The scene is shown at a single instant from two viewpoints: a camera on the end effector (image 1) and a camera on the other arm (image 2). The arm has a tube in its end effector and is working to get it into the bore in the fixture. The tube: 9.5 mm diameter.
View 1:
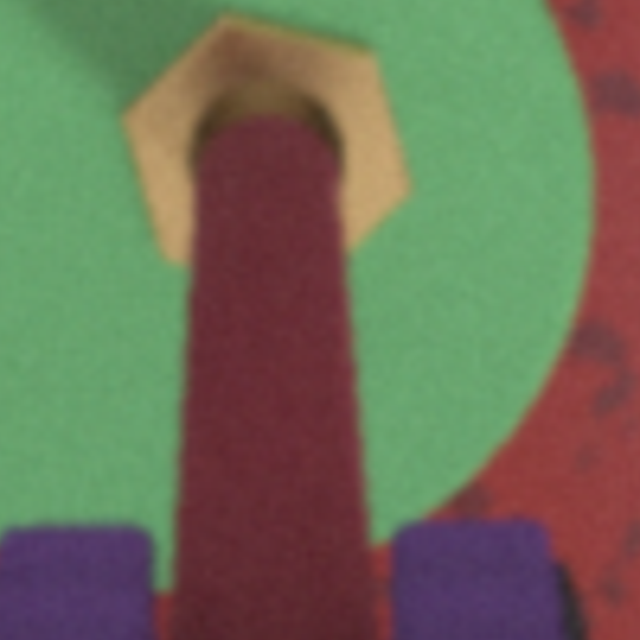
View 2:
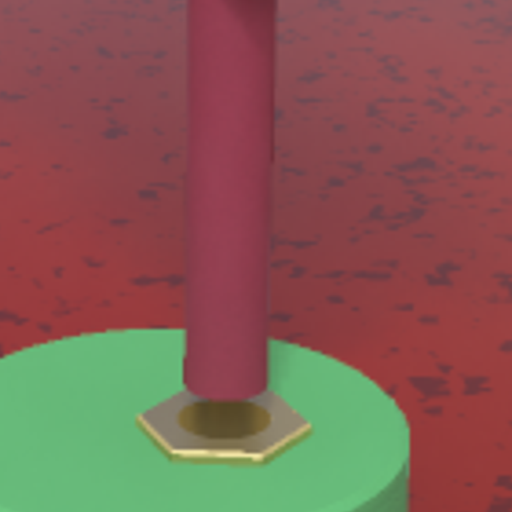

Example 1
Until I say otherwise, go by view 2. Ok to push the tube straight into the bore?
Yes. It's lined up and straight, so guide it straight in.
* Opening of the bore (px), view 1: [266, 158]
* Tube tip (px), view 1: [267, 185]
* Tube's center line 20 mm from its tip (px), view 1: [269, 341]
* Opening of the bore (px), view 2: [224, 418]
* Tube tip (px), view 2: [225, 383]
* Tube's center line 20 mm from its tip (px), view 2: [228, 215]
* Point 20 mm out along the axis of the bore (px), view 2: [226, 253]
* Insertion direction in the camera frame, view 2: [-0.03, 0.94, 0.35]
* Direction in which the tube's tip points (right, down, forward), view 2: [-0.03, 0.94, 0.34]
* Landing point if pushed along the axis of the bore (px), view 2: [225, 418]
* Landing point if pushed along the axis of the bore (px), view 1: [266, 156]
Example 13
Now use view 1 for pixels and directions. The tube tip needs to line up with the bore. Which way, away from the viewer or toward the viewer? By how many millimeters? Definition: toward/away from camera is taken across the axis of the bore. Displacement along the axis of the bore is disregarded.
0.1 mm away
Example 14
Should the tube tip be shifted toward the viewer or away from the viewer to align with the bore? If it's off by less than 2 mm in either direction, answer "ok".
ok
